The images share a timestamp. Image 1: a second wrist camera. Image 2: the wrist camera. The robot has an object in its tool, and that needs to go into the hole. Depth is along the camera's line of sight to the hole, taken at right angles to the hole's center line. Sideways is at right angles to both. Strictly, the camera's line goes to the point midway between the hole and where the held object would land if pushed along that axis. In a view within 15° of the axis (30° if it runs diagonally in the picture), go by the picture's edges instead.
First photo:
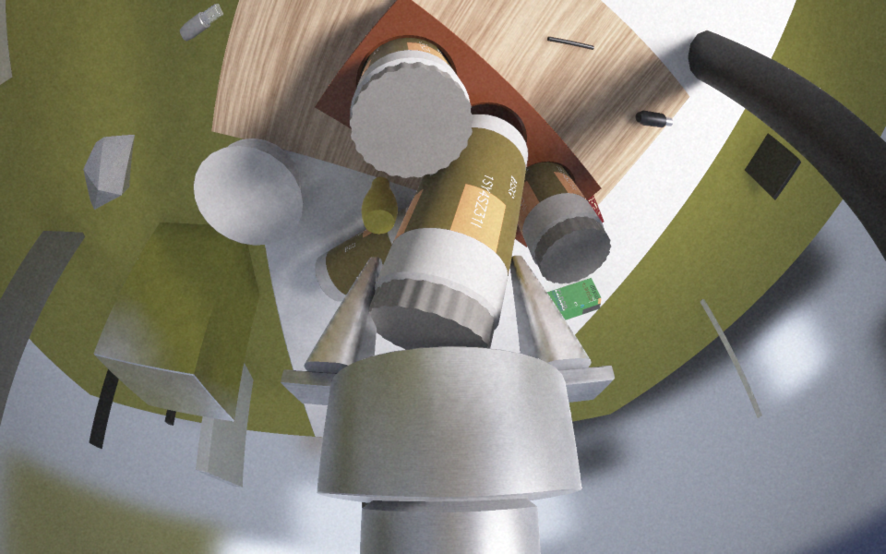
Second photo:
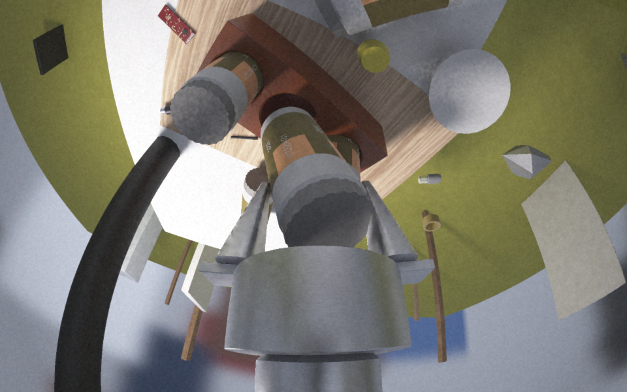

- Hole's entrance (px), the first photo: (484, 143)
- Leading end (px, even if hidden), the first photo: (484, 150)
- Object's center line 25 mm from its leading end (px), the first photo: (477, 173)
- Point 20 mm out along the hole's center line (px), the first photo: (491, 156)
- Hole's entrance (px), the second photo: (287, 119)
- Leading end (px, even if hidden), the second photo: (288, 133)
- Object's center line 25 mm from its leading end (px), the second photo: (293, 143)
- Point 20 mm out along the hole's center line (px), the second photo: (283, 129)
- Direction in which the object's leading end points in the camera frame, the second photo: [-0.27, -0.62, 0.74]
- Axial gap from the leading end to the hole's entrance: 20 mm
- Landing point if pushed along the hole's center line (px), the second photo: (292, 123)
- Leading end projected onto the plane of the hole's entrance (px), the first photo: (478, 138)
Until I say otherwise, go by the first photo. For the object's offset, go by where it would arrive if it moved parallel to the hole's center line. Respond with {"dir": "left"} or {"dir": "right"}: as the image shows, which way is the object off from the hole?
{"dir": "left"}
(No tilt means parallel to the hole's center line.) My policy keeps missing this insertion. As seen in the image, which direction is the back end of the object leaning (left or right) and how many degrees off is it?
Left, 24 degrees
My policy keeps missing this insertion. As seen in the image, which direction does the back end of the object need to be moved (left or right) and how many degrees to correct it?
Right, 24 degrees
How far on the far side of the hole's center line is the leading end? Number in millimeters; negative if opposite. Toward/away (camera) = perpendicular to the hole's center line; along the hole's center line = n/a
-6
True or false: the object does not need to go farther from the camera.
False
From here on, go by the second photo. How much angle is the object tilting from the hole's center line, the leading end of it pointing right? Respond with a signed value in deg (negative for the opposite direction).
-17
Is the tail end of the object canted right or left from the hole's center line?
Right
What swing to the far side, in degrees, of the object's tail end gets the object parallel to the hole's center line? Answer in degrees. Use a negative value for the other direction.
17
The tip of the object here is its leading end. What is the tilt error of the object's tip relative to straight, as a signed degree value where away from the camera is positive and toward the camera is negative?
+17°
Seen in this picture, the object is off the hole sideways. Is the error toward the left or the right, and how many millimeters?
Toward the right, 6 mm
